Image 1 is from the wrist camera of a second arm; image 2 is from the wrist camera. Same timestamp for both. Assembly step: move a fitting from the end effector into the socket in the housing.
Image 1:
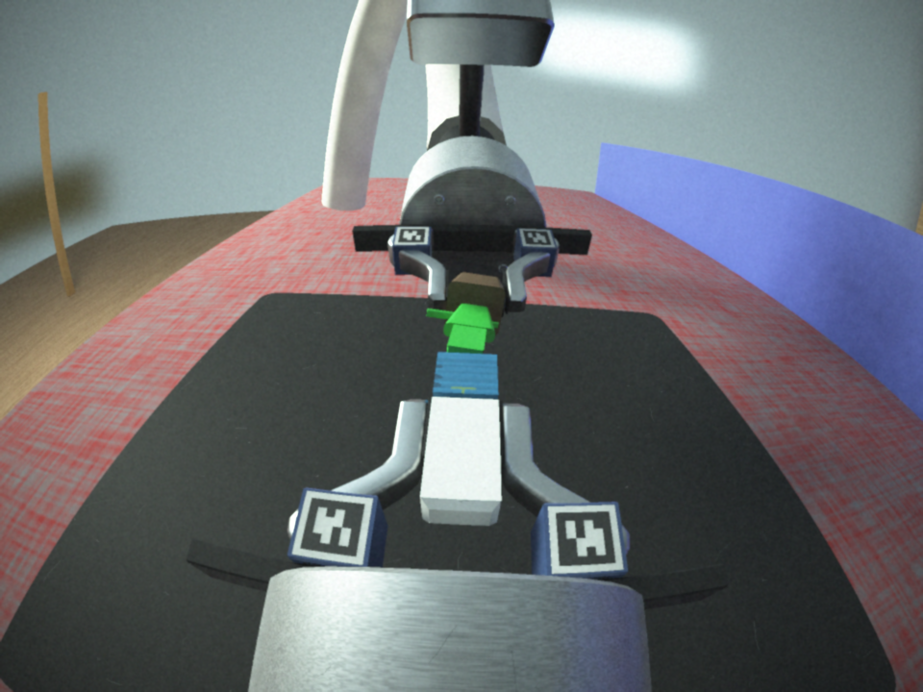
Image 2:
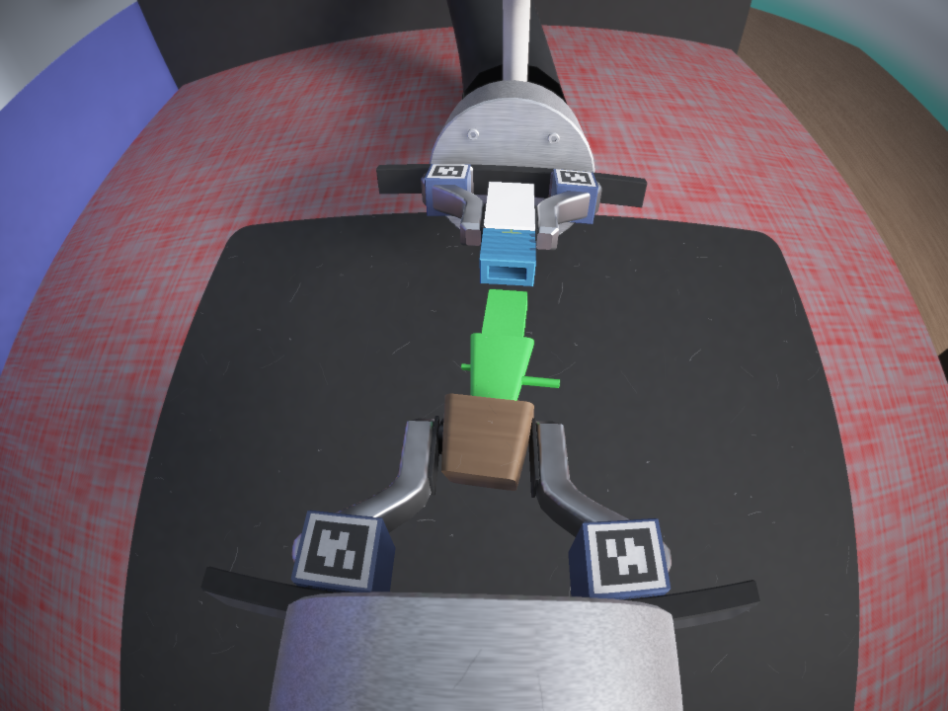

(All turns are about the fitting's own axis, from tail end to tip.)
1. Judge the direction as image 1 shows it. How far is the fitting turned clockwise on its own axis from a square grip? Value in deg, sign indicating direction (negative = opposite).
6

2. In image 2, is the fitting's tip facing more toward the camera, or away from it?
Away
